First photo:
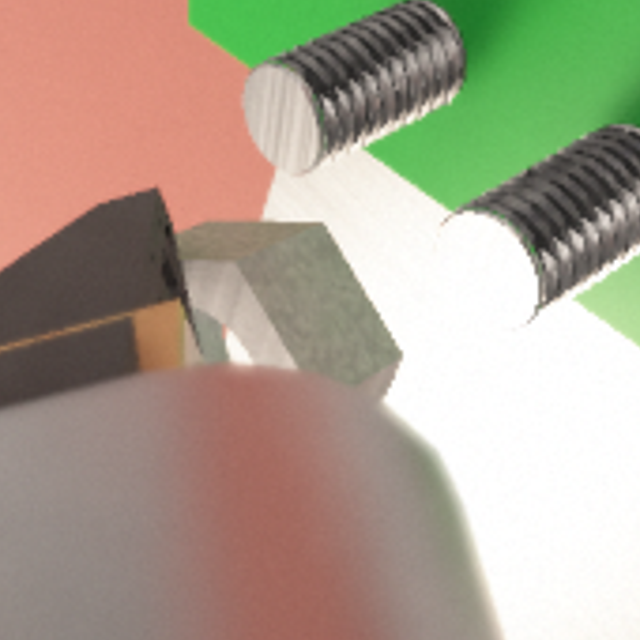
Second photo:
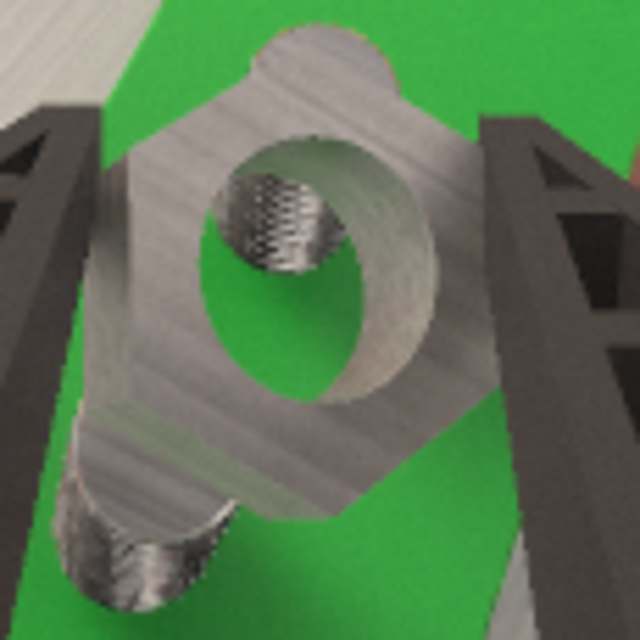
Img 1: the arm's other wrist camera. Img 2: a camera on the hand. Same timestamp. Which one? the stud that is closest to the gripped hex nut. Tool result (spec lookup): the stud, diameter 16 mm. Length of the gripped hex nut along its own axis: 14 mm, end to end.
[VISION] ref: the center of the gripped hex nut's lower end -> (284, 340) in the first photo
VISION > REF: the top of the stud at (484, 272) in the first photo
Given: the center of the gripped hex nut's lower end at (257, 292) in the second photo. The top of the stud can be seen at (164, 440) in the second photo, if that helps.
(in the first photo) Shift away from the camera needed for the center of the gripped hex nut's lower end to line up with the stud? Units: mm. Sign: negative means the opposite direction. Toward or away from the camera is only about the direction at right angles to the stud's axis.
-0.1
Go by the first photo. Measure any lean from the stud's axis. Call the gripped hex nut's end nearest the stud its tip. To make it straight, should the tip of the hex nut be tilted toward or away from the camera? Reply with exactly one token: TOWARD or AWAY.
TOWARD
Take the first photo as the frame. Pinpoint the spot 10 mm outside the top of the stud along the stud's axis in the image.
(424, 309)
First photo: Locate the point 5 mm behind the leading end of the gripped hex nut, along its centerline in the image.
(253, 357)
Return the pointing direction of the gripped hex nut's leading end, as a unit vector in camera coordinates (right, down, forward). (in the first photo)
[0.67, -0.34, 0.66]
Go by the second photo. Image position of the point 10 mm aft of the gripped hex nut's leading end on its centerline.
(302, 272)
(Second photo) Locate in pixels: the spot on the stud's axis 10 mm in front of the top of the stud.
(177, 404)
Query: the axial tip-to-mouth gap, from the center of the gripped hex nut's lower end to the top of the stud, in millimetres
27.3
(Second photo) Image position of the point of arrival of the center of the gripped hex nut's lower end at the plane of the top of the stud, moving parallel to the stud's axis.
(211, 405)
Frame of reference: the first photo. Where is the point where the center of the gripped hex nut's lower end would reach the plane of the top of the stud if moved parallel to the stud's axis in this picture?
(460, 236)
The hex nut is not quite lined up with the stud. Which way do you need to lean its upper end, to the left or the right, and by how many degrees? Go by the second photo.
To the left, 13.1°
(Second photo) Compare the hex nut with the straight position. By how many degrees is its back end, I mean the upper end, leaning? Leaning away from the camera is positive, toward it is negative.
-7.7°
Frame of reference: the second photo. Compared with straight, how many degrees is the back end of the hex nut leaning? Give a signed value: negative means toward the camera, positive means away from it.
-7.7°
